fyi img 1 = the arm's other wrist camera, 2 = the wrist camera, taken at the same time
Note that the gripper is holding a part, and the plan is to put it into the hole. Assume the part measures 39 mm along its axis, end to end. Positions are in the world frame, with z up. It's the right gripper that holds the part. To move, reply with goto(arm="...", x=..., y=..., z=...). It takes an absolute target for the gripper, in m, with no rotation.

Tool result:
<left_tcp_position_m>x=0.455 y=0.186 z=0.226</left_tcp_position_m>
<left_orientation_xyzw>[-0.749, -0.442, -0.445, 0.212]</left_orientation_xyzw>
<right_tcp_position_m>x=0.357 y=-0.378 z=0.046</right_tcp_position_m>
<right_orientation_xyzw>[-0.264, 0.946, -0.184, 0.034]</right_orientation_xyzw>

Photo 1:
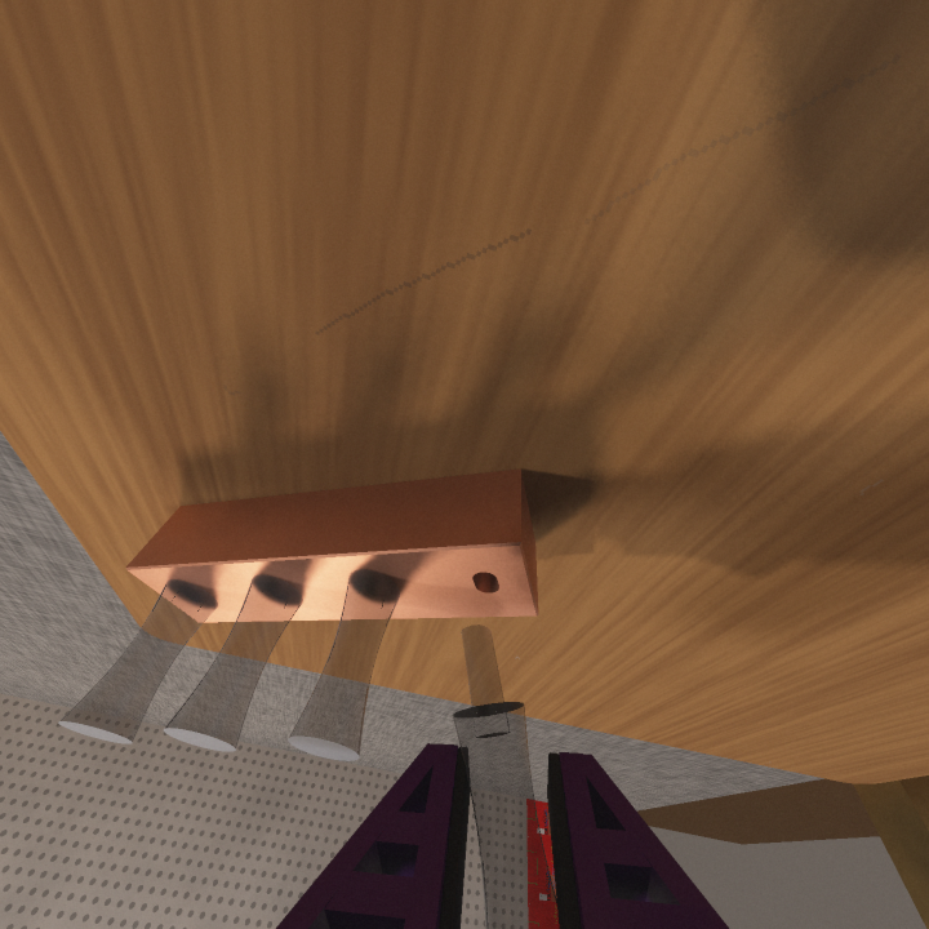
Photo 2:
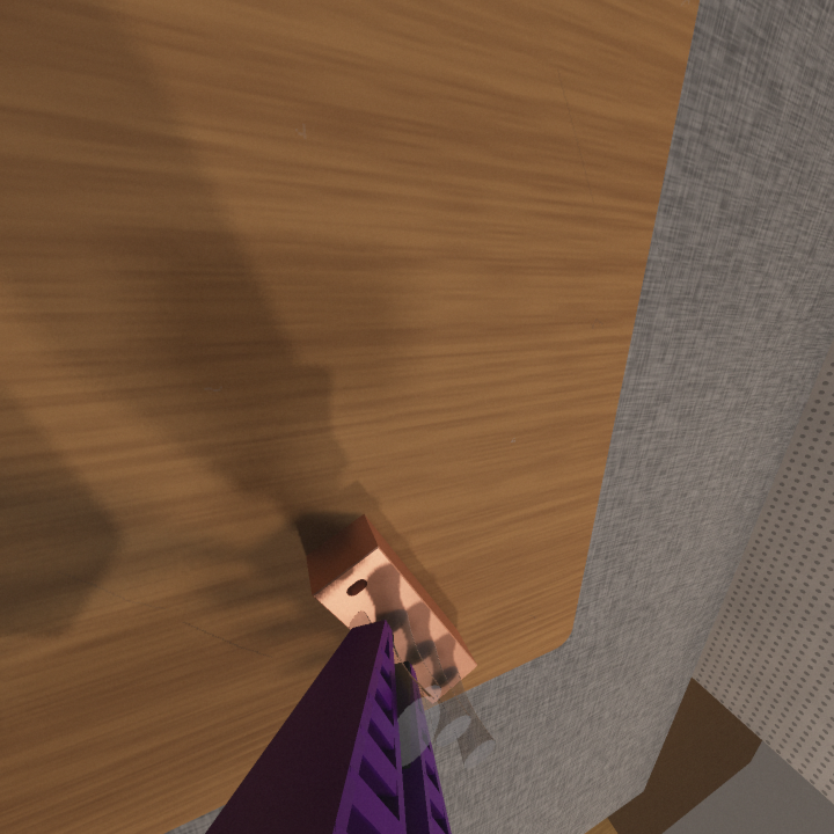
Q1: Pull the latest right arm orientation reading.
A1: [-0.264, 0.946, -0.184, 0.034]
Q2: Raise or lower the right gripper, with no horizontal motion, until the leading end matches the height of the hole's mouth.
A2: goto(arm="right", x=0.357, y=-0.378, z=0.035)
